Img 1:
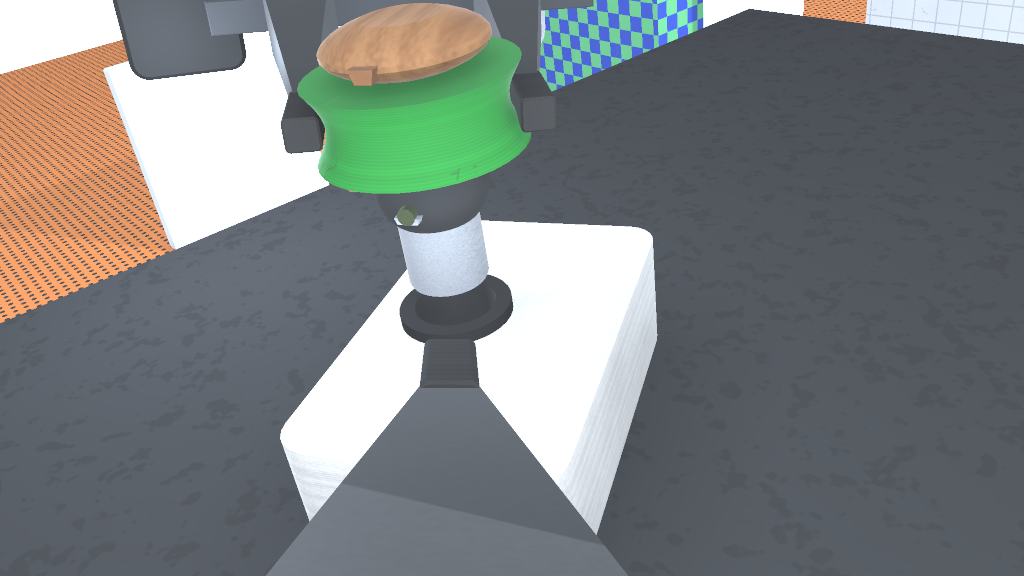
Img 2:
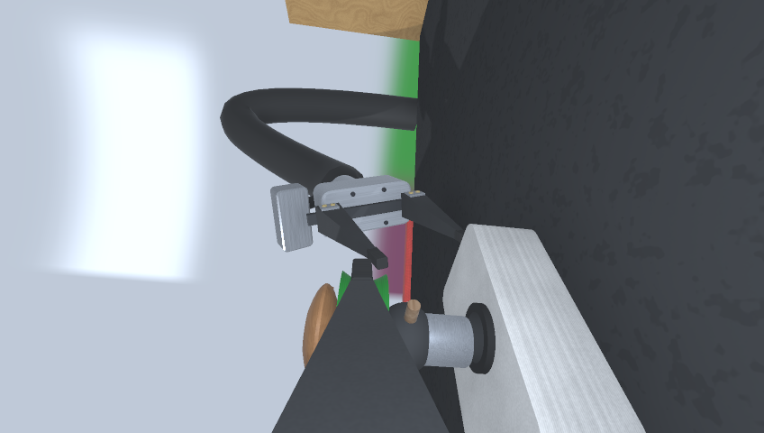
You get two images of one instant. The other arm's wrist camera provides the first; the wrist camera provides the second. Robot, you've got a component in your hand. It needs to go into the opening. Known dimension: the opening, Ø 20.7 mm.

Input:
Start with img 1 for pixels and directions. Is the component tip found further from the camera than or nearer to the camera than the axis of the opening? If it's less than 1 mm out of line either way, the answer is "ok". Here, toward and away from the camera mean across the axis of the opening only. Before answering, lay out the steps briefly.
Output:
Img 1: tip at (449, 276), opening at (455, 301)
Img 2: tip at (465, 341), opening at (474, 336)
Let g be the gap along the axis, d the offset away from img 1's camera, and s the offset to the right in img 1
s ≈ -0.2 mm
In img 1 it looks 6.7 mm out along the axis: 0.85 g + 0.53 d = 6.7
In img 2 it looks 3.6 mm out along the axis: 0.94 g - 0.3 d + 0.18 s = 3.6
Solving: g = 5.2 mm, d = 4.3 mm
=> Further
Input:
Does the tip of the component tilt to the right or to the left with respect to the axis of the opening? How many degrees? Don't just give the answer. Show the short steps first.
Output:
Tip at (449, 276)
50 mm back along its center line: (412, 84)
If it were straight, that would be at (412, 84)
The difference has a component of 0.0 px to the left
At about 4.51 px/mm, that's 0.0 / 4.51 = 0.0 mm
Its tail end leans asin(0.0 / 50) = 0° that way
=> 0°
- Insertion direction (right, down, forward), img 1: [0.13, 0.84, 0.52]
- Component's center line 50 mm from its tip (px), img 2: (345, 333)
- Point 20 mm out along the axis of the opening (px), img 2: (428, 333)
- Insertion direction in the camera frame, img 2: [0.99, 0.10, 0.08]
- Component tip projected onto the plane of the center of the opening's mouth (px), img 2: (477, 342)
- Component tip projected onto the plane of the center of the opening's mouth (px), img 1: (453, 293)
